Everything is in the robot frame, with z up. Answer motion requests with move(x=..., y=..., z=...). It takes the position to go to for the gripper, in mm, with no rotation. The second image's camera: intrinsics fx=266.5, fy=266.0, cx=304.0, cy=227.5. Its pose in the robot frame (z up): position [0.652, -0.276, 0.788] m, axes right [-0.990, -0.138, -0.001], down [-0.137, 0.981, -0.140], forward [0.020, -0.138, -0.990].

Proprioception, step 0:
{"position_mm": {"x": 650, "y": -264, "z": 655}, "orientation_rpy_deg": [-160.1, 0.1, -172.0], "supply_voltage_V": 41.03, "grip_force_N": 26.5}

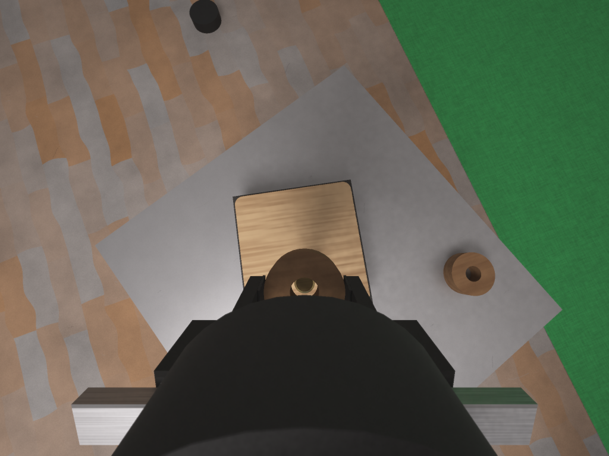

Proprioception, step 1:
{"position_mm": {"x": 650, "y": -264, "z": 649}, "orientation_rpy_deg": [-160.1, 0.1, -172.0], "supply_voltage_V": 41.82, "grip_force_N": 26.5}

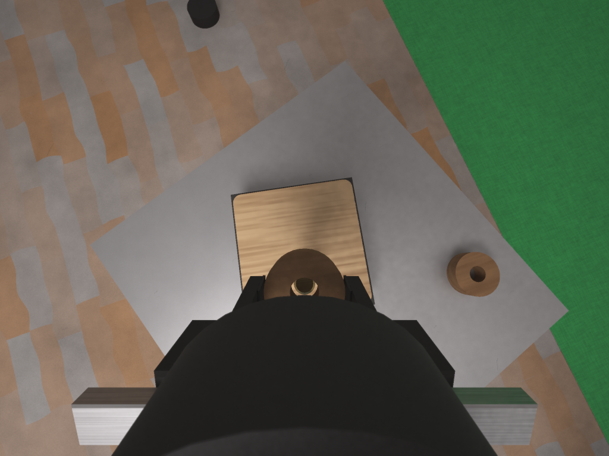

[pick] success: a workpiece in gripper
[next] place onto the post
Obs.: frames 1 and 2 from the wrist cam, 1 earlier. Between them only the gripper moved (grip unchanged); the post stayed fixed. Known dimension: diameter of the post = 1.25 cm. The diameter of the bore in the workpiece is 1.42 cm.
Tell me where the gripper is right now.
{"x": 650, "y": -264, "z": 649}
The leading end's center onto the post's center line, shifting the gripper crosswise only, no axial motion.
move(x=650, y=-264, z=649)
